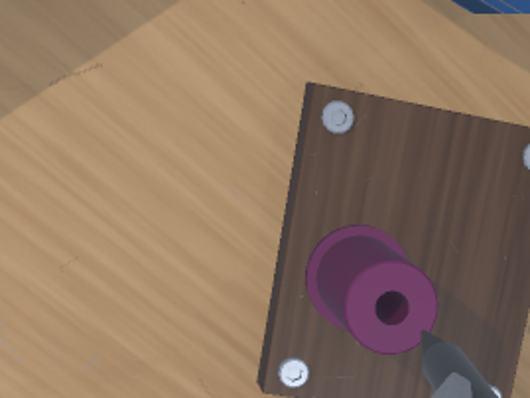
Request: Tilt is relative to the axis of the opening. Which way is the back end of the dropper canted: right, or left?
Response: It's canted left.
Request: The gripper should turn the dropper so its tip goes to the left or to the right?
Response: So the tip goes to the left.
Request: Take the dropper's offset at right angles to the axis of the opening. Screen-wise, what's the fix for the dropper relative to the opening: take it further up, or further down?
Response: Take it further down on the screen.
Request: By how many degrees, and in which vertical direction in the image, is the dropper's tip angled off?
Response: 4° down
